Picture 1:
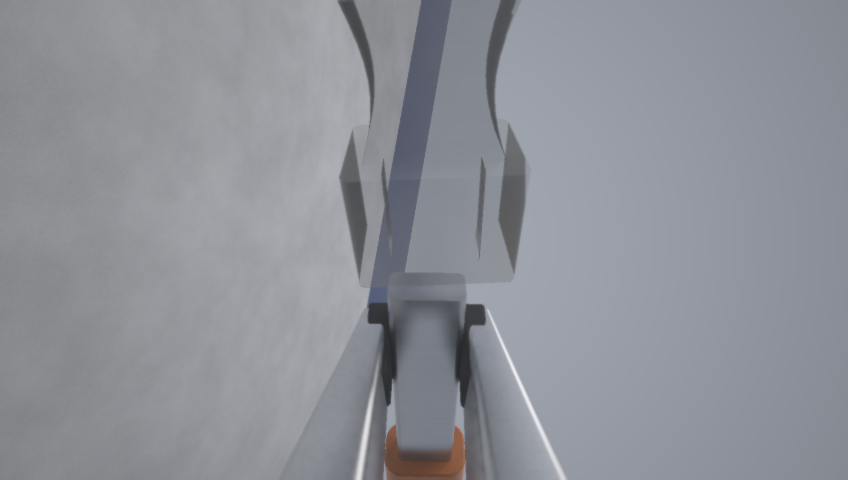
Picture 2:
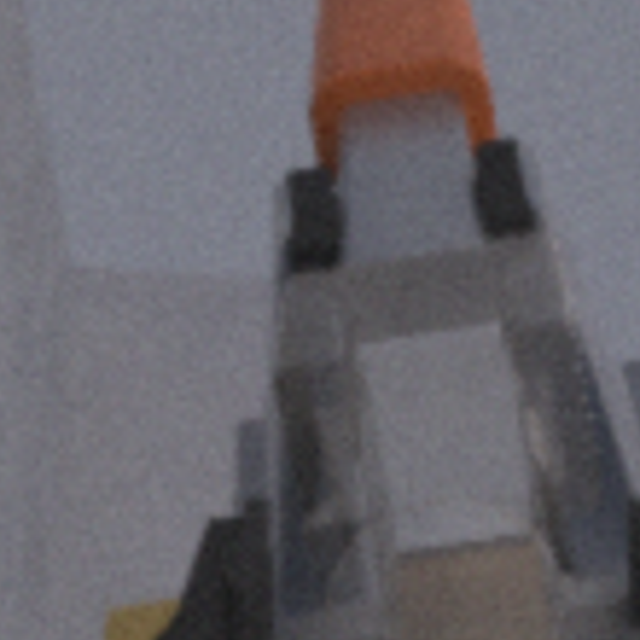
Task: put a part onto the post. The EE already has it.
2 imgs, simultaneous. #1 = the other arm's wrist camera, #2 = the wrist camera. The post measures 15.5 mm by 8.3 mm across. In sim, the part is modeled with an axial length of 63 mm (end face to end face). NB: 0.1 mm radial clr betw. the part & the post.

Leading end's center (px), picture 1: (434, 249)
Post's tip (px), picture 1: (427, 285)
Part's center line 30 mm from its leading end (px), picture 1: (431, 80)
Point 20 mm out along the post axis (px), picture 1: (428, 198)
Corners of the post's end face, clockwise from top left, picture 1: (389, 272), (464, 273), (467, 301), (386, 299)
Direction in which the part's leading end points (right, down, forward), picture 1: [0.03, 0.77, 0.63]
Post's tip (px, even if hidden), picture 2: (418, 295)
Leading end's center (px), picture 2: (437, 340)
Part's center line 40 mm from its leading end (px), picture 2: (443, 560)
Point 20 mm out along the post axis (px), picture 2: (425, 370)
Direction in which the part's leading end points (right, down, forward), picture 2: [-0.02, -0.37, 0.93]
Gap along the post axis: 10.0 mm
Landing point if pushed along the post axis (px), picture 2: (433, 304)
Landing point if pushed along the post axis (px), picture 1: (433, 290)
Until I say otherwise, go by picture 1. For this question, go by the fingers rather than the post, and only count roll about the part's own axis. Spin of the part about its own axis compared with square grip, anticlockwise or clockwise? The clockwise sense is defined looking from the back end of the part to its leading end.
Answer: Anticlockwise
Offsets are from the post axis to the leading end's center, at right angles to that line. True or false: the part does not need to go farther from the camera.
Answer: False
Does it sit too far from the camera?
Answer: No.
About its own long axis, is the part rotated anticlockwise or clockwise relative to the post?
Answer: Anticlockwise
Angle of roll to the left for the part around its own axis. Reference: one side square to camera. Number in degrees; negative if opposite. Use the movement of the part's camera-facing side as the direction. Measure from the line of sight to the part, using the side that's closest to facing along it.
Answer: -2
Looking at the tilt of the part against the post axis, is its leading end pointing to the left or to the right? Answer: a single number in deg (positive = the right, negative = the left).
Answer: +2
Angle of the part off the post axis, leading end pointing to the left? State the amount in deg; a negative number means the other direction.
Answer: -2
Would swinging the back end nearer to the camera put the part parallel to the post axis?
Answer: No
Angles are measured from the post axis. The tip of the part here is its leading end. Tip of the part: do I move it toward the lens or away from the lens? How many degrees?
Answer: Toward the lens, 4°
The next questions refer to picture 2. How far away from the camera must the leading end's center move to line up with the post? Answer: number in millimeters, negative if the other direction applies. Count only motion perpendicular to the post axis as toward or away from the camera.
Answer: -1.1
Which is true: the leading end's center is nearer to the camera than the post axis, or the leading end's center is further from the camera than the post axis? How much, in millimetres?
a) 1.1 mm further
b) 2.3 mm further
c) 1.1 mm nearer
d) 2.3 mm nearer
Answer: a
